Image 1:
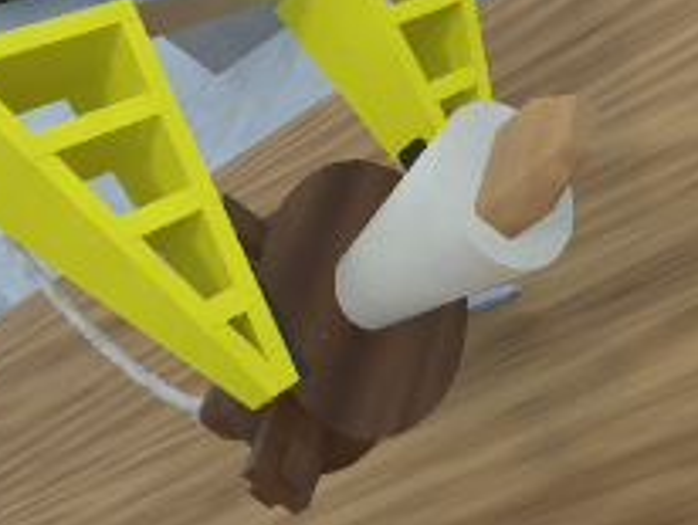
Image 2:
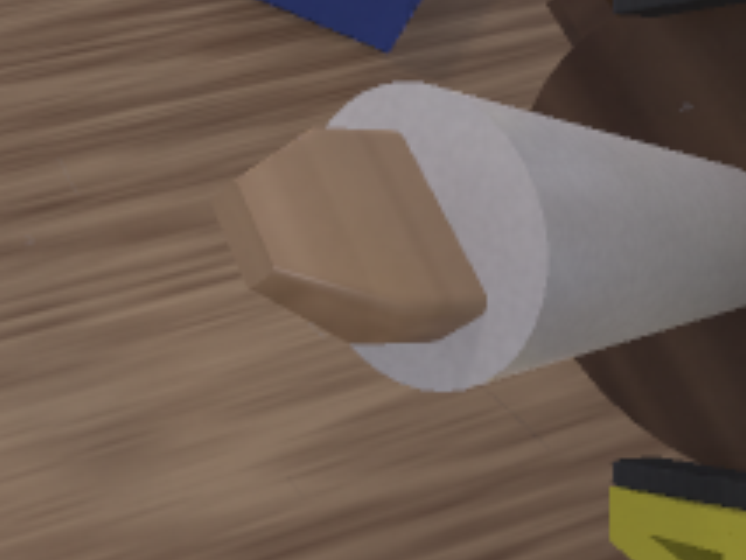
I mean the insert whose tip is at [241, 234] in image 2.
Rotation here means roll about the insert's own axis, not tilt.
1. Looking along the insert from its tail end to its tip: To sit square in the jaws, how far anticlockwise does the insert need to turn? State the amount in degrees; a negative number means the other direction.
31

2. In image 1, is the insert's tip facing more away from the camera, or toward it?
toward

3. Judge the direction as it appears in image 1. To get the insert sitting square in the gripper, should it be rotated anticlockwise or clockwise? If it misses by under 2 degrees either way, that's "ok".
clockwise
